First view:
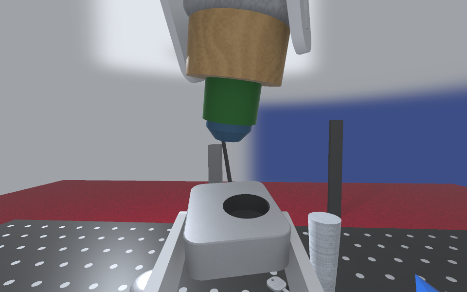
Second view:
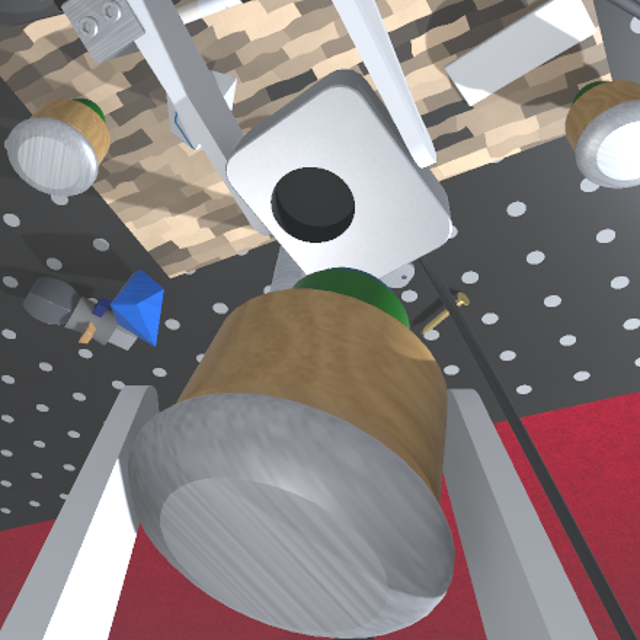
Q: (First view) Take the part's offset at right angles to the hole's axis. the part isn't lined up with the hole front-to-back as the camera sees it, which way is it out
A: back, away from the camera

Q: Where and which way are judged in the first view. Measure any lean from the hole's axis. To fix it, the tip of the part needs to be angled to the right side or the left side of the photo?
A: It needs to be angled to the right side.

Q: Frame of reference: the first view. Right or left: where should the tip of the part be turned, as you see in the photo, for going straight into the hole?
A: right

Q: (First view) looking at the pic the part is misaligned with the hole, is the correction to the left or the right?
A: to the right
